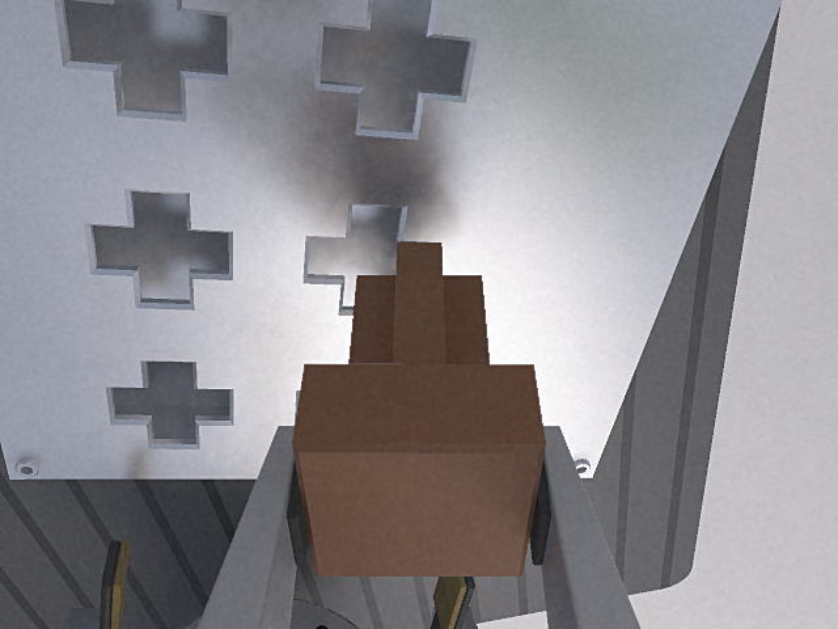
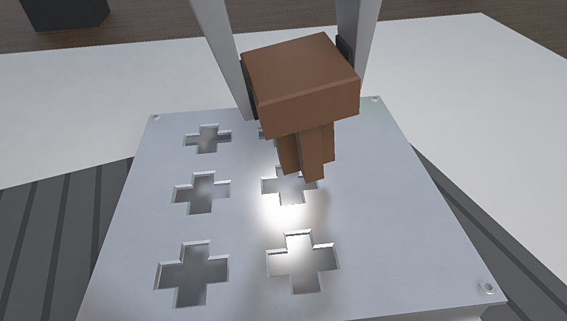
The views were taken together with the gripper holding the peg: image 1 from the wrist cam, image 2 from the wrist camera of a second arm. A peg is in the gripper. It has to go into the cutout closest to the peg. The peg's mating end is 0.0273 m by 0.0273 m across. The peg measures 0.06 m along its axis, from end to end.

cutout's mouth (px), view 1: (371, 263)
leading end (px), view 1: (419, 288)
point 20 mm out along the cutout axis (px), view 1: (378, 314)
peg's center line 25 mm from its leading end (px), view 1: (419, 369)
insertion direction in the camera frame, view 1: [-0.12, -0.60, 0.79]
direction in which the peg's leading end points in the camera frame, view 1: [0.00, -0.67, 0.74]
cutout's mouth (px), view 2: (289, 182)
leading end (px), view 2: (307, 163)
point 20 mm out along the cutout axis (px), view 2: (288, 154)
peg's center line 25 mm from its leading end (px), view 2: (302, 128)
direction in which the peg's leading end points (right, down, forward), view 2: [0.13, 0.66, 0.74]
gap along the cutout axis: 12 mm
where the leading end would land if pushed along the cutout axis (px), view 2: (306, 178)
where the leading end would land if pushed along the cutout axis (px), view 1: (413, 259)
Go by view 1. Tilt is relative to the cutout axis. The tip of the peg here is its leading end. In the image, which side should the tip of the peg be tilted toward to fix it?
Left
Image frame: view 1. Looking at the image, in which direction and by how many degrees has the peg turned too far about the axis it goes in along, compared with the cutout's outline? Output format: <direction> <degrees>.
counterclockwise 8
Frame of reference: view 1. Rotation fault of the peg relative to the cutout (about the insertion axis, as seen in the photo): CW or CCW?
CCW
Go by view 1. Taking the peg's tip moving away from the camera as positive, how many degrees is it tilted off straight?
-4°
